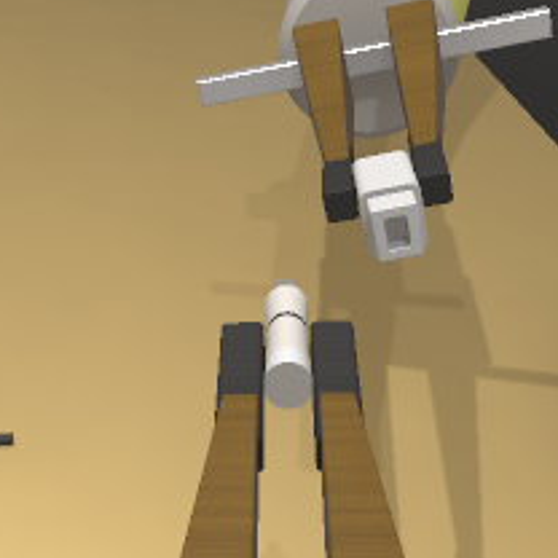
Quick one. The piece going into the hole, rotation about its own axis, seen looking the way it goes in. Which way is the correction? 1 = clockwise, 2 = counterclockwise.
2
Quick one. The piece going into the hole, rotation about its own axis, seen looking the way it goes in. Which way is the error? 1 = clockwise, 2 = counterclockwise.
1
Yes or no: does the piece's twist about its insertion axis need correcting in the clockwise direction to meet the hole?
No
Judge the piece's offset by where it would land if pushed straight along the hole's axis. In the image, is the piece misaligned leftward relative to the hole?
Yes
